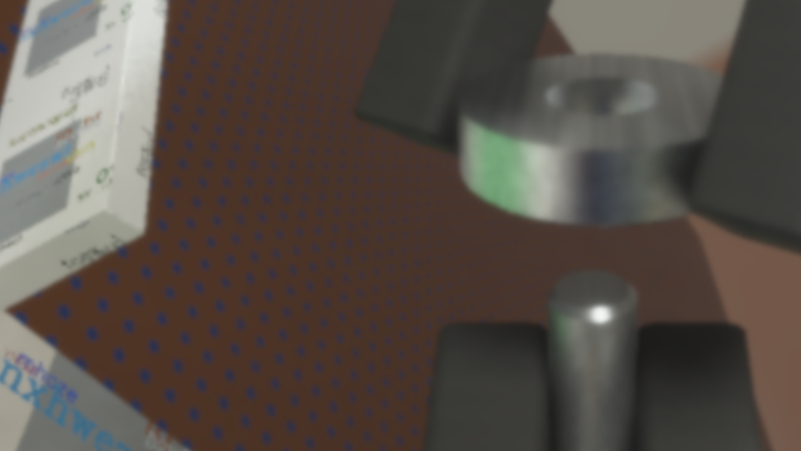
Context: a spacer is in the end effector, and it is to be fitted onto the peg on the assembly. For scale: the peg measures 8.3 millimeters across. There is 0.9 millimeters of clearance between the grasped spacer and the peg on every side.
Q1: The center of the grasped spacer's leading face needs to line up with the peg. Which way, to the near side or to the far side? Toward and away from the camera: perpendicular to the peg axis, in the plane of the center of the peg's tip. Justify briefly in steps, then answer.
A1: Leading end at [603, 162], peg at [592, 288]
Gap along the axis ≈ 11.8 mm
Pushed straight on, it lands at [602, 280]
Its miss has a component of 8.4 px to the far side
Scale that way ≈ 5.56 px/mm
Offset = 8.4 / 5.56 = 1.5 mm
=> Near side
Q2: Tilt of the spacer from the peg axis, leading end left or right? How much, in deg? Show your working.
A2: Leading end at [603, 162]
10 mm back along its center line: [603, 57]
If it were straight, that would be at [603, 57]
The difference has a component of 0.0 px right
At about 11.3 px/mm, that's 0.0 / 11.3 = 0.0 mm
Its rear end leans asin(0.0 / 10) = 0° that way
=> 0°
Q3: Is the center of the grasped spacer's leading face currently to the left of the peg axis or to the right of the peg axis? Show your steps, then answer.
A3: Leading end at [603, 162], peg at [592, 288]
Gap along the axis ≈ 11.8 mm
Pushed straight on, it lands at [602, 280]
Its miss has a component of 10.5 px right
Scale that way ≈ 10.78 px/mm
Offset = 10.5 / 10.78 = 1.0 mm
=> Right
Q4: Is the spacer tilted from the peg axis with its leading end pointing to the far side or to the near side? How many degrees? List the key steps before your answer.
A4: Leading end at [603, 162]
10 mm back along its center line: [603, 57]
If it were straight, that would be at [603, 57]
The difference has a component of 0.0 px to the near side
At about 3.3 px/mm, that's 0.0 / 3.3 = 0.0 mm
Its rear end leans asin(0.0 / 10) = 0° that way
=> 0°
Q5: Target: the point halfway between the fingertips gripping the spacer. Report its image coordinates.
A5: [577, 184]
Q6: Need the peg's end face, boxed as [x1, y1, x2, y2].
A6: [555, 270, 629, 308]
